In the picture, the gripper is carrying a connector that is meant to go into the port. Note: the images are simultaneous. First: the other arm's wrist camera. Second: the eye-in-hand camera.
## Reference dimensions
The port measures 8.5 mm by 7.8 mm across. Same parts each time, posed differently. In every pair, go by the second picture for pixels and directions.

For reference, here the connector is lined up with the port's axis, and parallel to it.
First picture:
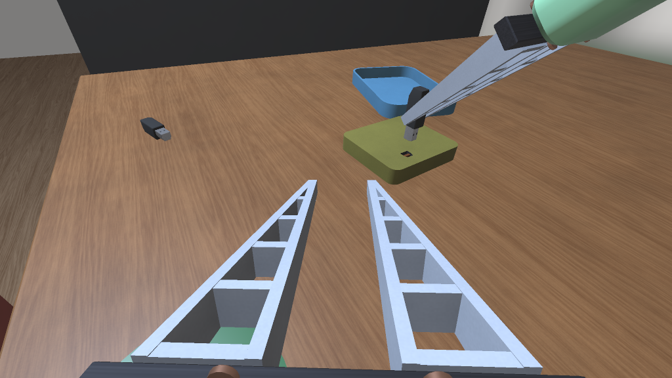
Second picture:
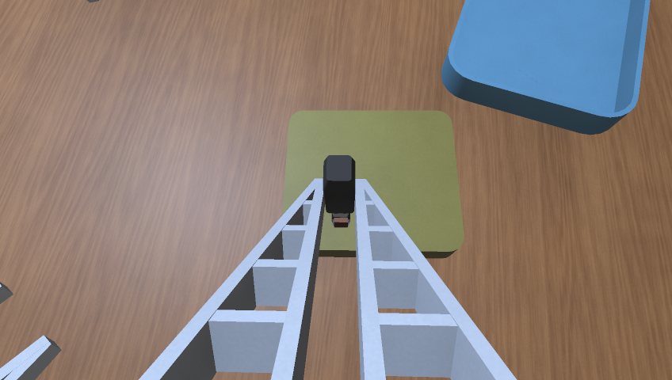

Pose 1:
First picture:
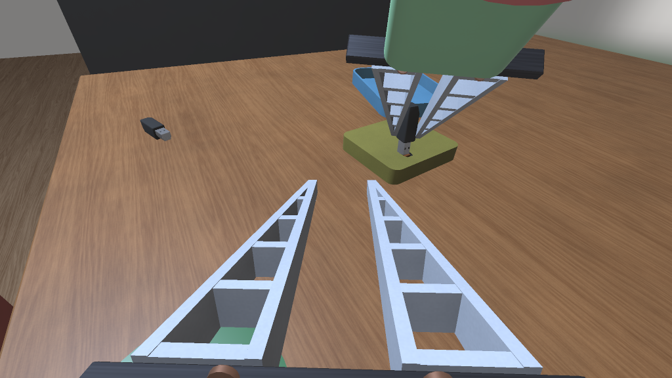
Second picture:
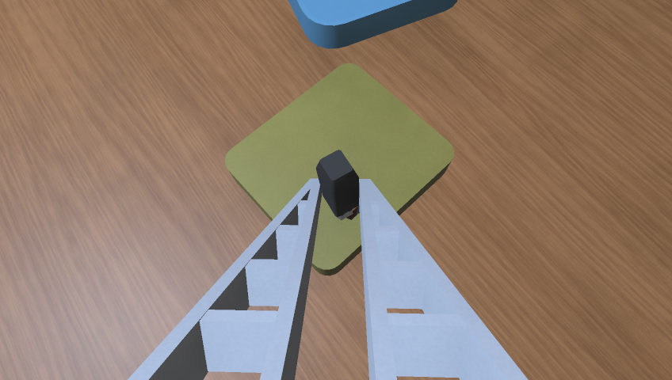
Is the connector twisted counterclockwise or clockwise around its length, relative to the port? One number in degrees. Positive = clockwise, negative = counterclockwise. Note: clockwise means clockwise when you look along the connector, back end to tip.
13
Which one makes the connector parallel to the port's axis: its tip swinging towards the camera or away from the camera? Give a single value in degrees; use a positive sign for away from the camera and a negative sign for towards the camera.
2
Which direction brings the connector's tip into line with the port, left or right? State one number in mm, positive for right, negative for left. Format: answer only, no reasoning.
3
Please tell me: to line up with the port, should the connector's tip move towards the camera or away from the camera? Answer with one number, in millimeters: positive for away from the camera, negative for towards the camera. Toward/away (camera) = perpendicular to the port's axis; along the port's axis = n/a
1
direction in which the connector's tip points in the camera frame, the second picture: [0.08, 0.41, 0.91]
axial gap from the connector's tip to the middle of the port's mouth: 2 mm

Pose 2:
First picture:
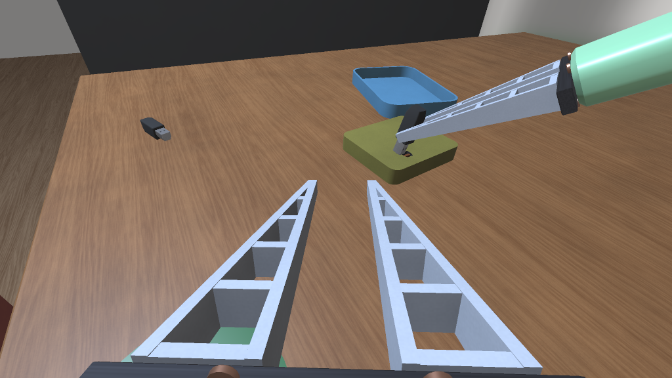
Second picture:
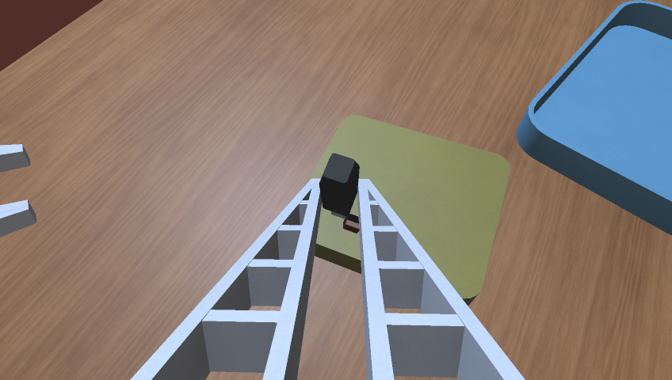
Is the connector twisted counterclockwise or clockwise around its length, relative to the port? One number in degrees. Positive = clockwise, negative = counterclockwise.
-2
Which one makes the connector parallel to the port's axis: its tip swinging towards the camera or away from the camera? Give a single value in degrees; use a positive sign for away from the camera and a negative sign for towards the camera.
-11
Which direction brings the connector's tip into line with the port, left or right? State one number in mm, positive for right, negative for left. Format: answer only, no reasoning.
5
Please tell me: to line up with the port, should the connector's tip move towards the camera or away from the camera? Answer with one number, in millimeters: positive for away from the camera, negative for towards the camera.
-6
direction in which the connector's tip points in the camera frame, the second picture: [0.03, 0.37, 0.93]
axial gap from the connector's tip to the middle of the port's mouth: 3 mm

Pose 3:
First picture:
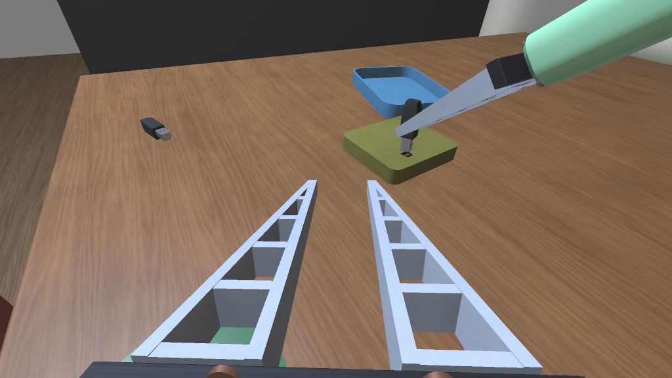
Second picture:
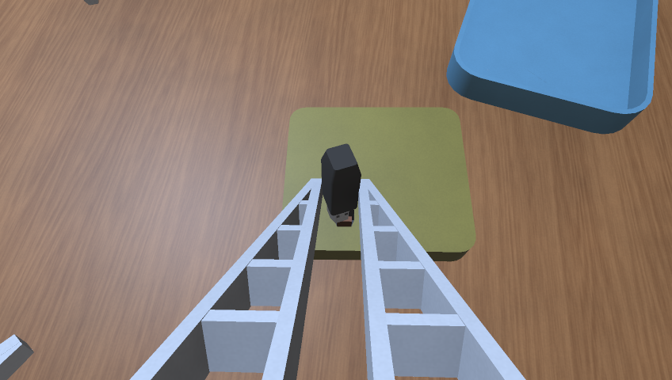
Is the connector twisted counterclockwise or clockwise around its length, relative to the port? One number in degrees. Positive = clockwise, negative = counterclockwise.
-21
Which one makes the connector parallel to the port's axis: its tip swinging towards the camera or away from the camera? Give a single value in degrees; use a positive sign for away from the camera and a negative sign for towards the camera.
5
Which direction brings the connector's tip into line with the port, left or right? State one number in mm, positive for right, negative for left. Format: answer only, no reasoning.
2
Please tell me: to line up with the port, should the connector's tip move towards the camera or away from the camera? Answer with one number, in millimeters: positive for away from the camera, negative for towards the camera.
0
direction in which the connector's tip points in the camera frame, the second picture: [-0.01, 0.51, 0.86]
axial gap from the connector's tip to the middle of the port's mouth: 5 mm

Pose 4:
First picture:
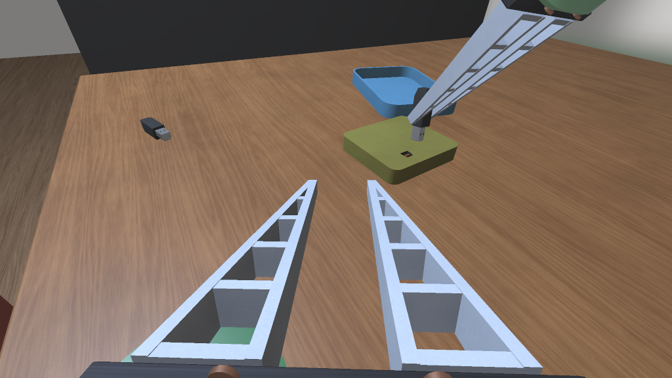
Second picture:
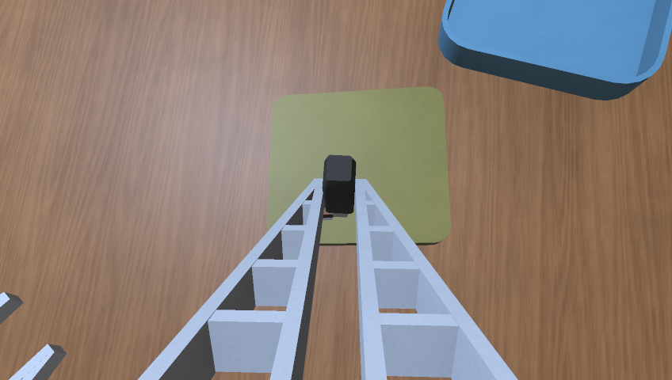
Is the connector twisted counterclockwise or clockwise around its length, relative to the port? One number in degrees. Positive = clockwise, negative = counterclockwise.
2
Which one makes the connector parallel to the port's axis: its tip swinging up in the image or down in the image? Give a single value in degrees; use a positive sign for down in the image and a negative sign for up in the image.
-10
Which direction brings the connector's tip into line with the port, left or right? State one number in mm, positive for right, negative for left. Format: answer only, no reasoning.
-8
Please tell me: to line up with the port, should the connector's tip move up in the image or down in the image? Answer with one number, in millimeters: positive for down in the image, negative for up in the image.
-1
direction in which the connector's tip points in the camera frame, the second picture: [0.03, 0.37, 0.93]
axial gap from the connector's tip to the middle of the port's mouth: 11 mm
